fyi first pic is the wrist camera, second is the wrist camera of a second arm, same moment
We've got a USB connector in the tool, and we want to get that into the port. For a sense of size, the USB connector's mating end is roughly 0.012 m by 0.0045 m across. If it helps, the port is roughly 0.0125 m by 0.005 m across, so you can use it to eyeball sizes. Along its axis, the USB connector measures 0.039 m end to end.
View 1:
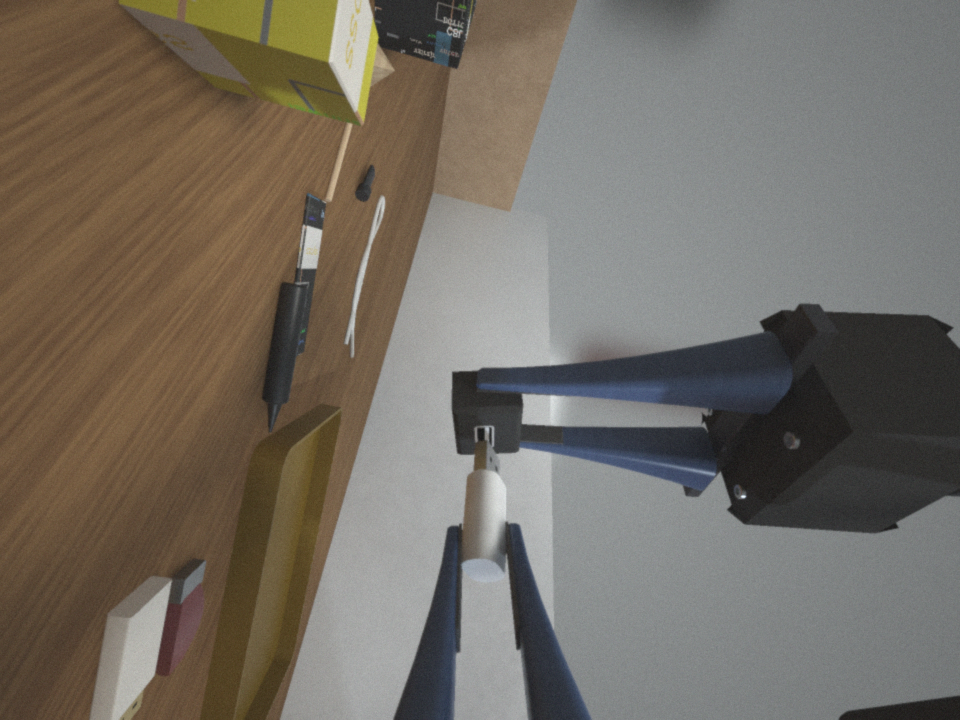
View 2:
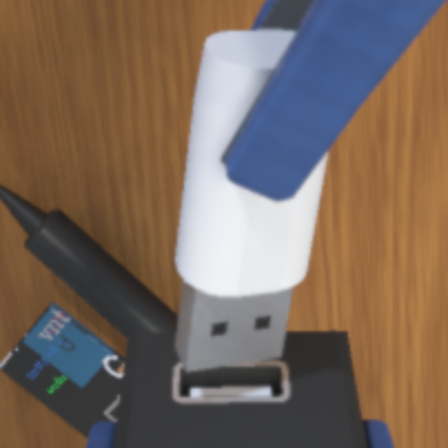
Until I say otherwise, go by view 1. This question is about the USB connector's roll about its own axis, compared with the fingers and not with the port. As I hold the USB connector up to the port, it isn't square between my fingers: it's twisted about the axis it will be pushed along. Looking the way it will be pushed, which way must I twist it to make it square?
Clockwise
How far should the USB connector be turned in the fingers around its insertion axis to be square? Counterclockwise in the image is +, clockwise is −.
-20°
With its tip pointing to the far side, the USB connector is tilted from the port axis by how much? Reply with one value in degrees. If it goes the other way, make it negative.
8
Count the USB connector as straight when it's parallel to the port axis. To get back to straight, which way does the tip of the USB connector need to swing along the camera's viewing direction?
Toward the camera
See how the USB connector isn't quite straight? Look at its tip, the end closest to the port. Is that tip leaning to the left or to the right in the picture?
Right
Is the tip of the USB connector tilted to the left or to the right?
The tip is tilted to the right.
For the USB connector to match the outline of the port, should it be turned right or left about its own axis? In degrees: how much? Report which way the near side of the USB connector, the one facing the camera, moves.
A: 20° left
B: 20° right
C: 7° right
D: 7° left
B
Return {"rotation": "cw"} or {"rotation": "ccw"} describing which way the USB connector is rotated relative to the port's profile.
{"rotation": "ccw"}
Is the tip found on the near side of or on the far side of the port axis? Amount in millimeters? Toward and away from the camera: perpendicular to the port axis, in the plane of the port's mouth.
0 mm
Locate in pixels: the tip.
[487, 451]
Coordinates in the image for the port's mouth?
[484, 437]
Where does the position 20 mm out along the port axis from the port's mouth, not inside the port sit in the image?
[487, 492]
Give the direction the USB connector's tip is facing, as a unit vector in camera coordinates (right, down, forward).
[0.04, -0.65, 0.76]
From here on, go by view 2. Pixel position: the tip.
[228, 352]
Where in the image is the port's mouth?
[230, 381]
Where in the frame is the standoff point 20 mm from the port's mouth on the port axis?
[227, 248]
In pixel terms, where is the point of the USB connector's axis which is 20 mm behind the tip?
[249, 207]
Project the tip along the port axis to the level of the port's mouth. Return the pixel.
[228, 387]
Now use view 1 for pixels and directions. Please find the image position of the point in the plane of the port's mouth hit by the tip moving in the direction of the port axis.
[487, 437]
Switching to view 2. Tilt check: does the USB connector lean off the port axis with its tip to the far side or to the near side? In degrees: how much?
4° to the near side
